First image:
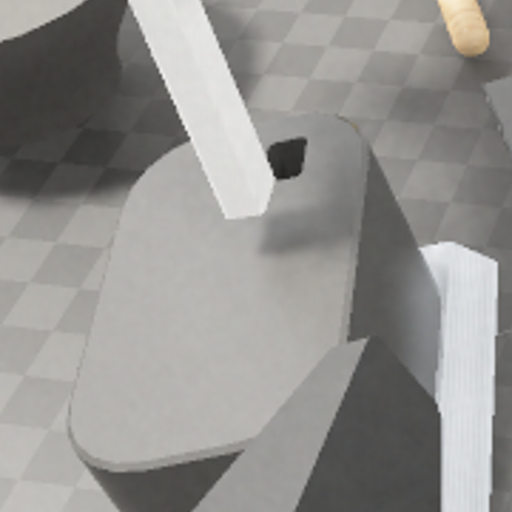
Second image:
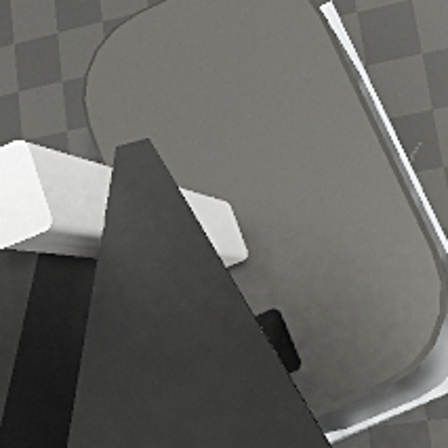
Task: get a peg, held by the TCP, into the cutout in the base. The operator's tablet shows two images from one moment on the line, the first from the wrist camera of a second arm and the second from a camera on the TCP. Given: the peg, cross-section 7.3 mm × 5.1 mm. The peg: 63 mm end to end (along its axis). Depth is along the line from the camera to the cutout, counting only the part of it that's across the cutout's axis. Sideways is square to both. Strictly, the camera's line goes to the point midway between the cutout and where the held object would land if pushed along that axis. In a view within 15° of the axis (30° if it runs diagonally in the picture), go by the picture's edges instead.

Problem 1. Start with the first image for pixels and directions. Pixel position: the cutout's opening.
(284, 159)
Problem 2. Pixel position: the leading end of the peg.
(250, 197)
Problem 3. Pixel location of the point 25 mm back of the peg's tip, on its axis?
(179, 34)
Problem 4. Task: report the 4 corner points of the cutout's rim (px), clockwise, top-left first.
(268, 143), (307, 135), (301, 175), (261, 184)
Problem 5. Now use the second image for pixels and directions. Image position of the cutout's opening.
(269, 345)
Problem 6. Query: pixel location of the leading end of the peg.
(219, 236)
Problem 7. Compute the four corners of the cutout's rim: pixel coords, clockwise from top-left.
(236, 324), (277, 306), (303, 367), (261, 385)
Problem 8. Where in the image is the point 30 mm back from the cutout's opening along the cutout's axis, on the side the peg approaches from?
(204, 321)
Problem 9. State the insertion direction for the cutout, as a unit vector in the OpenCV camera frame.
[0.32, 0.31, 0.89]
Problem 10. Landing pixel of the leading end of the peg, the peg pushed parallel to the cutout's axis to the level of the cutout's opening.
(231, 243)
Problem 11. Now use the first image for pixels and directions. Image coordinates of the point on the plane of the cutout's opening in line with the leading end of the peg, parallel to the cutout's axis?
(269, 230)
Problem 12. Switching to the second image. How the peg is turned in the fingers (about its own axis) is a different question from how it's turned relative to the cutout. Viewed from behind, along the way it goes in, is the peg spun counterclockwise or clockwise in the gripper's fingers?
counterclockwise
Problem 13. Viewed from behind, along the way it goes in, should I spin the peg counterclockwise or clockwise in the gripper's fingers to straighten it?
clockwise
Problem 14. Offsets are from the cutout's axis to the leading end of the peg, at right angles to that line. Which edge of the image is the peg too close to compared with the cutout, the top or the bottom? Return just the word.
top
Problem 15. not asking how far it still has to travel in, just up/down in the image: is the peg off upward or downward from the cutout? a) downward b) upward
b
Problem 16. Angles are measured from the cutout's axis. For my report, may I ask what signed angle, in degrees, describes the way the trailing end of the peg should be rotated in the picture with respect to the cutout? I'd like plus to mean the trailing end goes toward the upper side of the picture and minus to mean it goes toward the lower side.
+6°
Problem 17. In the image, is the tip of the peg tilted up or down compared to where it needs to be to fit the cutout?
up
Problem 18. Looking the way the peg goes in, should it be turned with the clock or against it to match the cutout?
Against it
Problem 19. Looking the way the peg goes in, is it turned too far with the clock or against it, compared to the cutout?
With it
